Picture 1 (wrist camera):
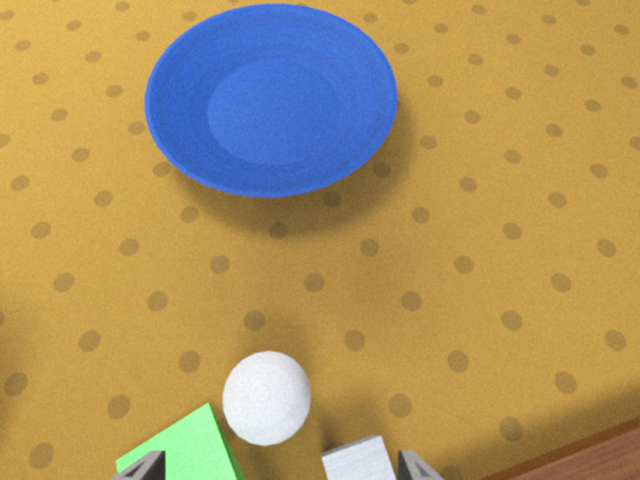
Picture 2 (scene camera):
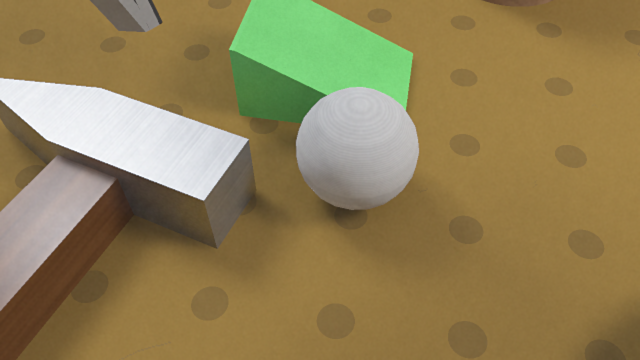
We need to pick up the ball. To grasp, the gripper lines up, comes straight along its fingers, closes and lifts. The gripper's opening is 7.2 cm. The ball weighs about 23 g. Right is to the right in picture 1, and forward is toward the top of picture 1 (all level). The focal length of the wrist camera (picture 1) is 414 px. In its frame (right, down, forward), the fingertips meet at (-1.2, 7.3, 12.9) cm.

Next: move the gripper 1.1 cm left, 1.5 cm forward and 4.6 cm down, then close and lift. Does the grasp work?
No
